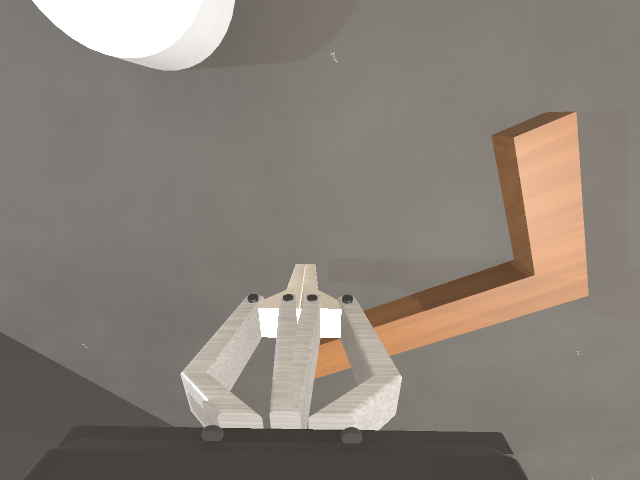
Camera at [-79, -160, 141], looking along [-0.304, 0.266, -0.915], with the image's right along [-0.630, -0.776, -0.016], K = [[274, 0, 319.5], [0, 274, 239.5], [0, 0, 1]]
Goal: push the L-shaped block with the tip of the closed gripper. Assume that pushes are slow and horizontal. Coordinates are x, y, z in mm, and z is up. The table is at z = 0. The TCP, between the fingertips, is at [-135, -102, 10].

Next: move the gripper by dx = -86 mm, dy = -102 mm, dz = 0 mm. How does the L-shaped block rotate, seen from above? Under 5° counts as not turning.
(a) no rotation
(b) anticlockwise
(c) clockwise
c

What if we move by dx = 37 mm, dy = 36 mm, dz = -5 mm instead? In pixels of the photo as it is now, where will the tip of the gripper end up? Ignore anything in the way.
[215, 262]
